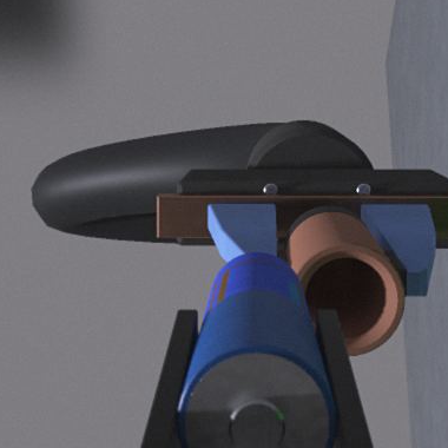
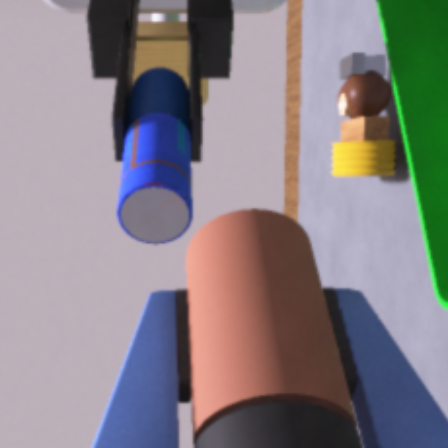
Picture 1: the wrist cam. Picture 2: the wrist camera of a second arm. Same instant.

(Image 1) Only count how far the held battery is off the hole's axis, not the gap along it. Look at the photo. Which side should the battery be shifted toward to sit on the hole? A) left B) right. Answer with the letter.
B
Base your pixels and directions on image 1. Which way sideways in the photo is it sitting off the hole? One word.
left
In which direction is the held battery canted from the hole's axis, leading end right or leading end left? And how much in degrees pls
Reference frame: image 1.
left, 1°
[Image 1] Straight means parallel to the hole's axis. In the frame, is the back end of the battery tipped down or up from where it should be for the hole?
up
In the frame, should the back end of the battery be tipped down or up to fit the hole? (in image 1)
down
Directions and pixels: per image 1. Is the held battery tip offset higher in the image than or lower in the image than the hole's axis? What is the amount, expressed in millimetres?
higher, 7 mm
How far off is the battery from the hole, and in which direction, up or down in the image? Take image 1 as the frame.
7 mm up
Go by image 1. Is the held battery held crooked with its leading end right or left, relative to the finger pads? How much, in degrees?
0°
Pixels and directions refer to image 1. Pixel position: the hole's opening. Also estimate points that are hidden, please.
(347,300)
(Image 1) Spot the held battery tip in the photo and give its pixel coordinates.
(257,297)
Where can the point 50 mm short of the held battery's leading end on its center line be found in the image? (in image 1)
(257,381)
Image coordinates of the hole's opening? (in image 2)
(248,256)
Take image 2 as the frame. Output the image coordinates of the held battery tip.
(154,215)
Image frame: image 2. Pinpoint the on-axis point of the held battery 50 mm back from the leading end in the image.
(159,116)
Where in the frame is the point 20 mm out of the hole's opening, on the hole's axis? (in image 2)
(240,197)
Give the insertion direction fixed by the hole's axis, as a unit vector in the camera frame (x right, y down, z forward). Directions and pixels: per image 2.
[0.01, 0.68, -0.73]
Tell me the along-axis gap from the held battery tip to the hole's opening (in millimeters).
22 mm
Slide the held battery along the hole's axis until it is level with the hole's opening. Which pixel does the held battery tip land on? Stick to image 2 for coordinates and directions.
(154,279)
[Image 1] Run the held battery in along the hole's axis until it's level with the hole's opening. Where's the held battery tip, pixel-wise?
(258,271)
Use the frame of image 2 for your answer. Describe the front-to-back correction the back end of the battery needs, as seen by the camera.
Leaning toward the camera
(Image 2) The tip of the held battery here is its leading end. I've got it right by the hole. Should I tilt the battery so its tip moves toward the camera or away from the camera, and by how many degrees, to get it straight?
Tip away from the camera, 3°
